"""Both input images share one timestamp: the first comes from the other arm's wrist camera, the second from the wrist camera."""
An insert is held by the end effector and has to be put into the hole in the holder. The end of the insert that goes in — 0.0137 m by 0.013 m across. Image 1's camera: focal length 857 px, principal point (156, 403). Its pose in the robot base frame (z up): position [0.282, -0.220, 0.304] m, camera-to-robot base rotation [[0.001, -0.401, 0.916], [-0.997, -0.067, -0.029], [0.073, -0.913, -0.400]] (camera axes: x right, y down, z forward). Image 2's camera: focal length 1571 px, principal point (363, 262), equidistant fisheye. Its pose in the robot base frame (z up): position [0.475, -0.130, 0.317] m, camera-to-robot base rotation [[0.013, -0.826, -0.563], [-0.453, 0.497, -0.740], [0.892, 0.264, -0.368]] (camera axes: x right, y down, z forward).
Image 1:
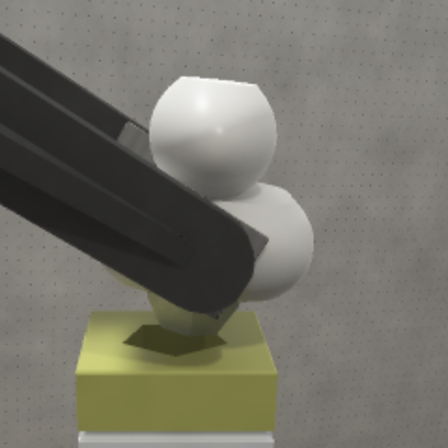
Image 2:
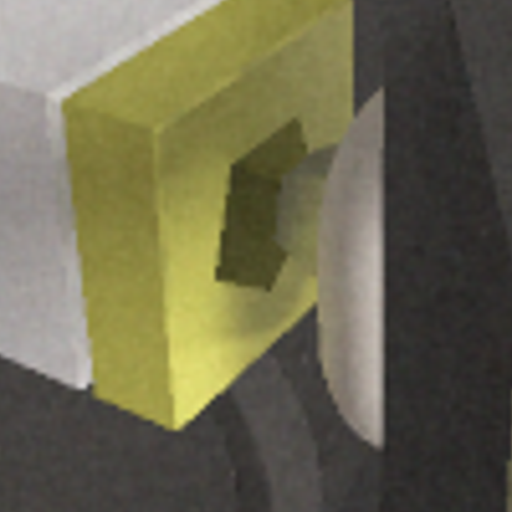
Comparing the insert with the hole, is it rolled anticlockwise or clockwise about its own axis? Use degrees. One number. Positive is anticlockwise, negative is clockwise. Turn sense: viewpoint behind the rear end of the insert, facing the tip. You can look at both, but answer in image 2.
-2
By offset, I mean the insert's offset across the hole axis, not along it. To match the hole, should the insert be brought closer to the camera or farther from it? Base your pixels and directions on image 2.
Closer
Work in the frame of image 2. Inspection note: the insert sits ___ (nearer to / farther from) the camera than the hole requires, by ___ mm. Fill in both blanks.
Farther from, 2 mm
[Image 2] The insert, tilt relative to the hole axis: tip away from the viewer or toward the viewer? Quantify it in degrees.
4° toward
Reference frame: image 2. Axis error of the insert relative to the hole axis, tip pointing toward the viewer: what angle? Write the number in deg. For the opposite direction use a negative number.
4
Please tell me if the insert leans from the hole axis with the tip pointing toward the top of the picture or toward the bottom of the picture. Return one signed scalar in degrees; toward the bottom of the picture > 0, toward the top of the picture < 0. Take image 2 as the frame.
4
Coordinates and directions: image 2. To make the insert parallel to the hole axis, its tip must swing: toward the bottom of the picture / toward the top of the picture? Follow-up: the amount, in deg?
4° up
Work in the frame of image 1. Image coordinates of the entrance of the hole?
(174, 337)
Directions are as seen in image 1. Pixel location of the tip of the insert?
(189, 328)
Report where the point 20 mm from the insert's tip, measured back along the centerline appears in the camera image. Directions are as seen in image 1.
(205, 194)
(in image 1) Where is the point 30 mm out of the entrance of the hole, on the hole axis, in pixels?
(176, 132)
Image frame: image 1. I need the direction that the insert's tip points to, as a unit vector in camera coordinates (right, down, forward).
[-0.10, 0.92, 0.37]
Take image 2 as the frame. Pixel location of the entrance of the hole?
(267, 209)
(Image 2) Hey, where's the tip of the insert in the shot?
(297, 202)
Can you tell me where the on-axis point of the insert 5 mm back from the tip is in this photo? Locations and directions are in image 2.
(351, 215)
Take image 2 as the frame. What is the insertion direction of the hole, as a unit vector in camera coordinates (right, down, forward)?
[-0.86, -0.29, 0.43]
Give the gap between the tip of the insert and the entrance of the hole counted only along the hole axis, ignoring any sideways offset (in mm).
2
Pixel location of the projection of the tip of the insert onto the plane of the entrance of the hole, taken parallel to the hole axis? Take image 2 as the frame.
(282, 197)
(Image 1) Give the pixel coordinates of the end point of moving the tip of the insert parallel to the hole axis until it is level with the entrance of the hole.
(189, 337)
